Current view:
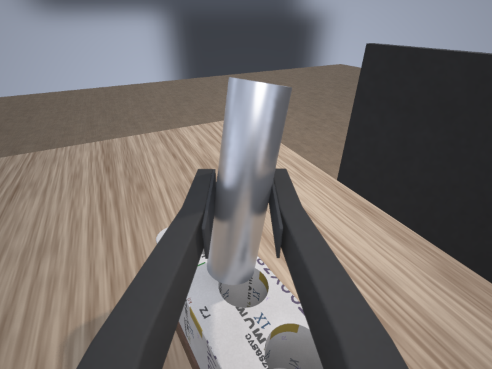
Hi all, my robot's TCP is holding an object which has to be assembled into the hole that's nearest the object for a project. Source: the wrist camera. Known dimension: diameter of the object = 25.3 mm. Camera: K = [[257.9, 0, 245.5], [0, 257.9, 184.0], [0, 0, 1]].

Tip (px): (230, 267)
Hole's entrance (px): (243, 284)
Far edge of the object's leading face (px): (231, 252)
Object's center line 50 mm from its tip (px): (244, 180)
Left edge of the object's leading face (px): (207, 264)
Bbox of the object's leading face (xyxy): [206, 251, 254, 284]
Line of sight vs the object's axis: 49.7 degrees
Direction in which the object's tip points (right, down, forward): [-0.15, 0.91, 0.38]
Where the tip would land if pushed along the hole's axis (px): (230, 273)

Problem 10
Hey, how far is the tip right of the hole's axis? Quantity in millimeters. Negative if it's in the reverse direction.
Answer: -7.3

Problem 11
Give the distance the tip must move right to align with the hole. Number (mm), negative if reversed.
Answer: +7.3

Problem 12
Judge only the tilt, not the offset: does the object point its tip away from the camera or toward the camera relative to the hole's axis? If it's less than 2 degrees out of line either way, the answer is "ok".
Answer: Toward

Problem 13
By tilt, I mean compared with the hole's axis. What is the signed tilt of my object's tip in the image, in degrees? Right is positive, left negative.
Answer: -5.4°

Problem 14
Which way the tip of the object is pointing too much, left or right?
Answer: It points too much to the left.

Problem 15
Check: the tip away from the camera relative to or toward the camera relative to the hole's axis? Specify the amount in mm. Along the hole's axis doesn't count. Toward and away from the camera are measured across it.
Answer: Away, 6.8 mm

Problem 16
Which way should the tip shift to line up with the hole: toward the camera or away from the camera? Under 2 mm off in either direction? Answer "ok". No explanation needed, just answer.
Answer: Toward
